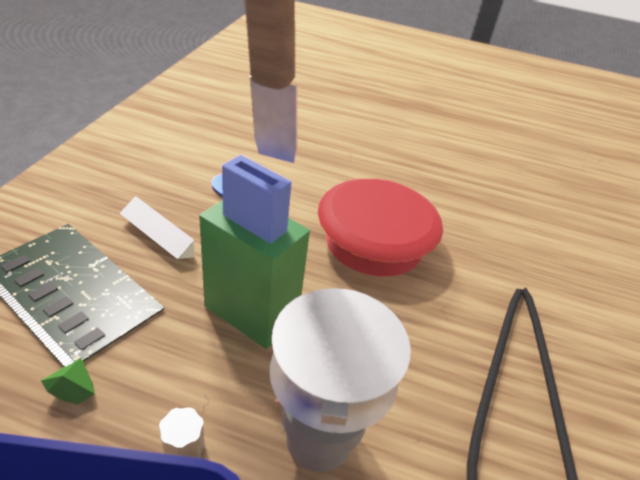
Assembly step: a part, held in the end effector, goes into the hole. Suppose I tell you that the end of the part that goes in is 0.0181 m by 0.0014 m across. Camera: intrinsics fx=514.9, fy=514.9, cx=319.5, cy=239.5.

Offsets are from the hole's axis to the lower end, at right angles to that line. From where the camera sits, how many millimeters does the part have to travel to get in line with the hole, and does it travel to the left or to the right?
8 mm, to the left
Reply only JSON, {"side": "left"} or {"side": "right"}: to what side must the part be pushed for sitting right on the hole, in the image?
{"side": "left"}
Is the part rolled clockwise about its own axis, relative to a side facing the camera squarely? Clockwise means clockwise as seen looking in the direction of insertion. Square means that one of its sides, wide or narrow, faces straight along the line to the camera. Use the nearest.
Yes
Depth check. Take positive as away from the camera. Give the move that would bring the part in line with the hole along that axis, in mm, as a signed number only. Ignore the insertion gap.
-1
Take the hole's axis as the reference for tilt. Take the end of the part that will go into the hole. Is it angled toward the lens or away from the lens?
Away from the lens
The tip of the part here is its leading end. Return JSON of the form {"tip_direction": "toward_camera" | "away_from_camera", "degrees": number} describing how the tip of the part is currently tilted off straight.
{"tip_direction": "away_from_camera", "degrees": 6}
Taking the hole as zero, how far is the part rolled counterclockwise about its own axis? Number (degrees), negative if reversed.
16
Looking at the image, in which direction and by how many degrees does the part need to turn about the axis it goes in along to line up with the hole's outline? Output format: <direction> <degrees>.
clockwise 16
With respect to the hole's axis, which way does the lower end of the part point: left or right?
Right
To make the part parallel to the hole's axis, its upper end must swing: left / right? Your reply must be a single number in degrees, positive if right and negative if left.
5
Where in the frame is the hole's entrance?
(256, 172)
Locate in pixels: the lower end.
(276, 158)
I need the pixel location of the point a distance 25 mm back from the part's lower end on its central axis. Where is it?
(274, 105)
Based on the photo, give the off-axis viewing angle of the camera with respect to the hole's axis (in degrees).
55
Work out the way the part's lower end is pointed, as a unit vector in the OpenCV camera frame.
[-0.03, 0.66, 0.75]
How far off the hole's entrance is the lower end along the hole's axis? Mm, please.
7 mm
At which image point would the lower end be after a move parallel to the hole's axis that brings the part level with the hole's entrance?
(275, 172)
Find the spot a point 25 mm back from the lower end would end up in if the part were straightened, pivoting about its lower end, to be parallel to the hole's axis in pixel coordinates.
(280, 102)
